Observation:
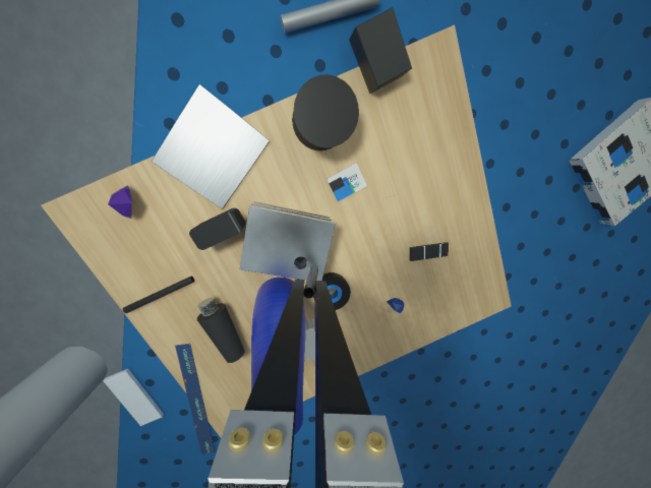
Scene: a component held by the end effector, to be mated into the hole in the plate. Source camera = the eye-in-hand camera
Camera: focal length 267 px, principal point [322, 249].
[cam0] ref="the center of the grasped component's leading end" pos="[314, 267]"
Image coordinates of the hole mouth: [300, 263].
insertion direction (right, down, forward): [-0.14, -0.28, 0.95]
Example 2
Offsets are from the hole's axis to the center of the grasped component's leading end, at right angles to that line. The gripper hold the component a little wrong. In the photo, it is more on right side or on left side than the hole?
Right side
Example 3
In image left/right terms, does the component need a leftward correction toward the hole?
Yes
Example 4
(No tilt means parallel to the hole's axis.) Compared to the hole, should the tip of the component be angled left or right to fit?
Left.
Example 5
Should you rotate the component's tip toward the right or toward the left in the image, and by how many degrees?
Toward the left, 7°
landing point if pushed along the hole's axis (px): [313, 264]
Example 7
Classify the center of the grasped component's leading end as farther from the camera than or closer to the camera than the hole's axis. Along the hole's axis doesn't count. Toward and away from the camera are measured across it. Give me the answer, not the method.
farther
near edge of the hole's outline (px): [299, 256]
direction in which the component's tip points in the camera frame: [0.02, -0.15, 0.99]
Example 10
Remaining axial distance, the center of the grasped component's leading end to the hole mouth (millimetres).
Can't tell exactly at this size: probably 0 to 17 mm. A closer look would help.
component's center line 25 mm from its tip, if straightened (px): [318, 278]
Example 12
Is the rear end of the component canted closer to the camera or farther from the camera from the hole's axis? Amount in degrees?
10° closer
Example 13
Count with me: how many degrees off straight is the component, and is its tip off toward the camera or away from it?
10 degrees, away from the camera.
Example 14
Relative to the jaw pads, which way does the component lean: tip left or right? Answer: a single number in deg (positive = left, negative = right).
-4
